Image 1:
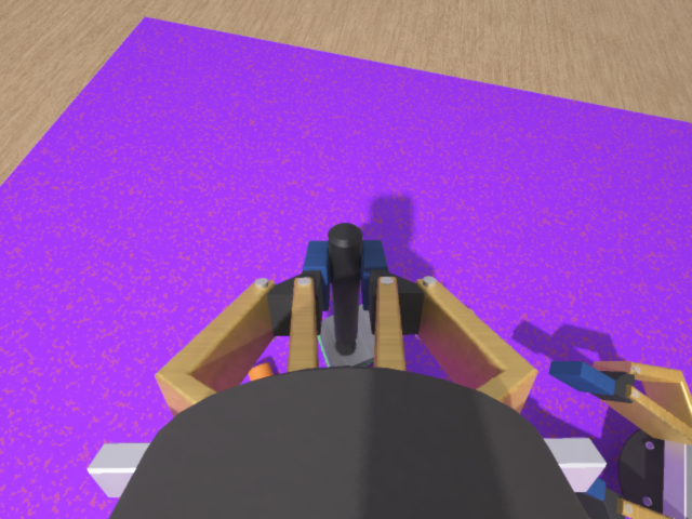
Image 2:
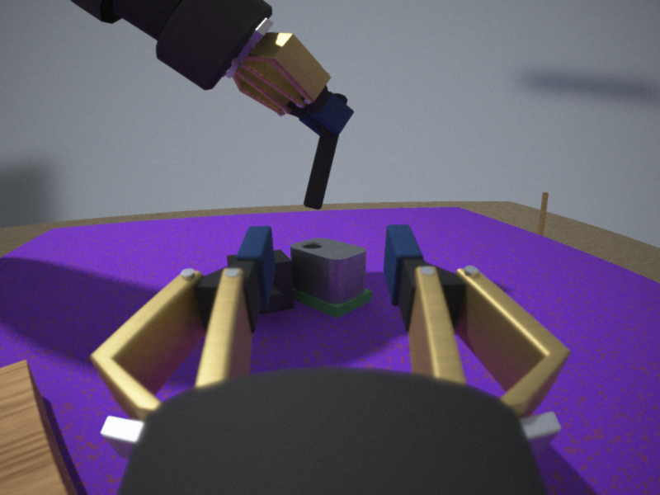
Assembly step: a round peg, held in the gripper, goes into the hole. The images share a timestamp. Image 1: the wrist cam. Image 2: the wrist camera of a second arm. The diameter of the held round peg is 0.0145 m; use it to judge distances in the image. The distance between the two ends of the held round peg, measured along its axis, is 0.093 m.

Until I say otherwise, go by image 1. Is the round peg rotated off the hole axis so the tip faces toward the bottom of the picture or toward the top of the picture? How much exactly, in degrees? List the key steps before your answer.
Tip at [346, 336]
50 mm back along its center line: [345, 291]
If it were straight, that would be at [352, 317]
The difference has a component of 26.9 px toward the top of the picture
At about 1.92 px/mm, that's 26.9 / 1.92 = 14.0 mm
Its top leans asin(14.0 / 50) = 16° that way, so its tip points toward the bottom of the picture
Answer: down, 16°

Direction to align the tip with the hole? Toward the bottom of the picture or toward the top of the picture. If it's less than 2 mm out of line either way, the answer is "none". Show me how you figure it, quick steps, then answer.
Tip at [346, 336], hole at [346, 344]
Gap along the axis ≈ 29.2 mm
Pushed straight in, it lands at [343, 343]
Its miss has a component of 1.1 px toward the top of the picture
Scale that way ≈ 1.41 px/mm
Offset = 1.1 / 1.41 = 0.8 mm
Answer: none

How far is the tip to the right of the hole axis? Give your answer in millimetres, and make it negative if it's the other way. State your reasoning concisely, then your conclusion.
Tip at [346, 336], hole at [346, 344]
Gap along the axis ≈ 29.2 mm
Pushed straight in, it lands at [343, 343]
Its miss has a component of 2.7 px to the left
Scale that way ≈ 1.37 px/mm
Offset = 2.7 / 1.37 = 2.0 mm
Answer: -2.0

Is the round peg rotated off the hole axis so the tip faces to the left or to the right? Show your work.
Tip at [346, 336]
50 mm back along its center line: [345, 291]
If it were straight, that would be at [352, 317]
The difference has a component of 6.8 px to the left
At about 1.98 px/mm, that's 6.8 / 1.98 = 3.4 mm
Its top leans asin(3.4 / 50) = 4° that way, so its tip points to the right
Answer: right
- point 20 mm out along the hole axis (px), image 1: [348, 339]
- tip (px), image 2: [311, 208]
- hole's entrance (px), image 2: [312, 245]
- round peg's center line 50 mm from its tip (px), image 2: [326, 146]
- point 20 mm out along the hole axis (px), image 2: [312, 220]
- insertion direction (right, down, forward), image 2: [-0.01, 0.96, 0.28]
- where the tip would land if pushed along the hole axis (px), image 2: [312, 244]
